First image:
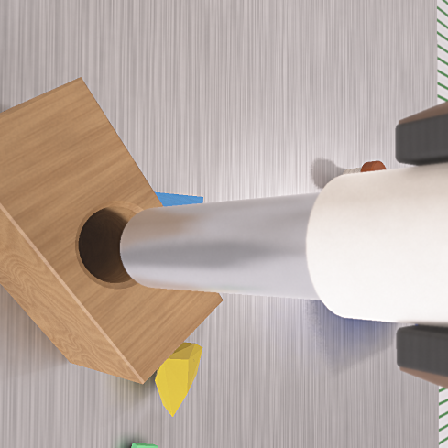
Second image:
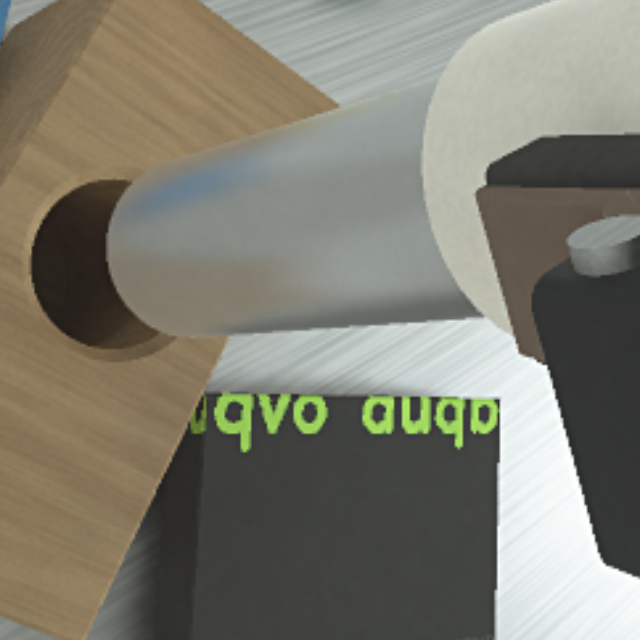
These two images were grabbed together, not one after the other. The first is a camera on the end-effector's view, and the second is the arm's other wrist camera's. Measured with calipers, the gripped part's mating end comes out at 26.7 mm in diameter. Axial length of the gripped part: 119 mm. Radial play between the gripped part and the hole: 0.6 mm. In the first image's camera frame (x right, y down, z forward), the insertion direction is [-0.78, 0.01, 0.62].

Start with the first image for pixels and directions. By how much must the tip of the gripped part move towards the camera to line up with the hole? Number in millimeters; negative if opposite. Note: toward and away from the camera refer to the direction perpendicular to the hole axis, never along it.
0.2
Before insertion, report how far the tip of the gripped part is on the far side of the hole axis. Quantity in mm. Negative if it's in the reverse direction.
0.2
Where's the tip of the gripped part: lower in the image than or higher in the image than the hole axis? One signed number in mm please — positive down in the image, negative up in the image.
1.2
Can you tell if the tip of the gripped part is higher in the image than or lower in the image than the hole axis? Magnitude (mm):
1.2 mm lower
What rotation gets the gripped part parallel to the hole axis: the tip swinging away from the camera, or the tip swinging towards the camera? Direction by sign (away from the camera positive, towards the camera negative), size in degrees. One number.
1
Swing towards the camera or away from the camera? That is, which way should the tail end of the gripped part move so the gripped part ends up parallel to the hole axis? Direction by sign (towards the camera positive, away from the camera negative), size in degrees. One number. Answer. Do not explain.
1
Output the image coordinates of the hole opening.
(120, 244)
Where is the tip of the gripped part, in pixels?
(154, 247)
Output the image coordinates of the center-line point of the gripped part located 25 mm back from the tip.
(201, 247)
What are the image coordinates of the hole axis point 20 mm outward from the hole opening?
(151, 244)
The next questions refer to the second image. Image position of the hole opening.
(120, 262)
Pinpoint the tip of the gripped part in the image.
(186, 248)
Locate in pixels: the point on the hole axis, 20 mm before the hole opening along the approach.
(176, 254)
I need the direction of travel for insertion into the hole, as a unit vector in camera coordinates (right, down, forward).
[-0.65, 0.14, 0.75]
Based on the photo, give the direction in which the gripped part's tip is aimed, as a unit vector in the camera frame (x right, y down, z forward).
[-0.64, 0.15, 0.75]
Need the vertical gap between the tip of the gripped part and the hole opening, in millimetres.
21.5
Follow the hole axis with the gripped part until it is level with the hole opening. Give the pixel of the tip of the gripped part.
(126, 258)
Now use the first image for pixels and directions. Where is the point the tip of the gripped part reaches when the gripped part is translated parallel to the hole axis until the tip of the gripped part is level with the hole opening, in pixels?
(121, 247)
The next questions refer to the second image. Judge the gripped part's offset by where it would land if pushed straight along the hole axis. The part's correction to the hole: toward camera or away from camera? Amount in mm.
Toward camera, 1.1 mm.
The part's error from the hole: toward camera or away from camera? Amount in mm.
Away from camera, 1.1 mm.
